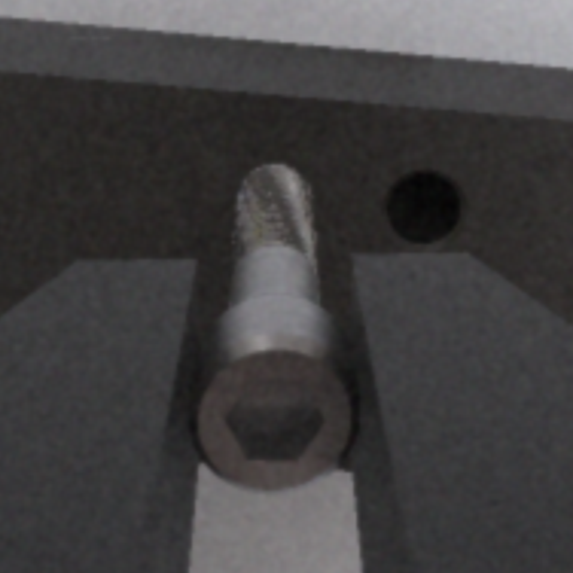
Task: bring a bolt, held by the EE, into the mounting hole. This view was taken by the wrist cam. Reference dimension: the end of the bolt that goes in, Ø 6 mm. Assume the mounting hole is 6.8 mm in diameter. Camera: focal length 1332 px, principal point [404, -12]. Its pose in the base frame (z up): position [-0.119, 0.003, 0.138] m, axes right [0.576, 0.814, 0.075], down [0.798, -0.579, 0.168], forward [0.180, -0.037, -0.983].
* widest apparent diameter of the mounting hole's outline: 74 px
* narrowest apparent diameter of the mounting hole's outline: 70 px
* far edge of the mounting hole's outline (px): [428, 246]
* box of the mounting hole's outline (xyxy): [387, 175, 461, 246]
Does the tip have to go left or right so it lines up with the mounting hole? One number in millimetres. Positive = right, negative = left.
12.6
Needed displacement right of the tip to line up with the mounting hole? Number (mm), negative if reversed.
12.6
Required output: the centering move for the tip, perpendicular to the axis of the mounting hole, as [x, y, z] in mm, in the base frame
[12.4, 7.5, 0.0]
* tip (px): [274, 198]
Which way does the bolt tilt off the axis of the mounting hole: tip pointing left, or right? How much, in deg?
1 deg left
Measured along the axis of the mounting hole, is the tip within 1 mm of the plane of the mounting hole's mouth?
no
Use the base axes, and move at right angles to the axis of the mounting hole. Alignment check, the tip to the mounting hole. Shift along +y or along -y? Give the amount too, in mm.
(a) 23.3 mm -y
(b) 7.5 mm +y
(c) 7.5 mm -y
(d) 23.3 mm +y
b
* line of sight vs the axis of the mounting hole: 20 deg
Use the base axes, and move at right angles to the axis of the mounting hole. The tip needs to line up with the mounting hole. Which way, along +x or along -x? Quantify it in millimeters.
12.4 mm +x
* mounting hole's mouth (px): [424, 211]
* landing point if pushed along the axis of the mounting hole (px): [277, 152]
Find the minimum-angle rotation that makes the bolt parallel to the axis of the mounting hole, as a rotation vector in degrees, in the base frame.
[1, -1, 0]
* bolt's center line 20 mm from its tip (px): [274, 297]
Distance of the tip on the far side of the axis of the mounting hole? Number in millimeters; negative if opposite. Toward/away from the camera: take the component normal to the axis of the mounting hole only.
-7.2
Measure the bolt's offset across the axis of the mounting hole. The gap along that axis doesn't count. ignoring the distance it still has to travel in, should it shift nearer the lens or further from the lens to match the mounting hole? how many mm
further from the lens, 7.2 mm
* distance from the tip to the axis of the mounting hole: 14.5 mm
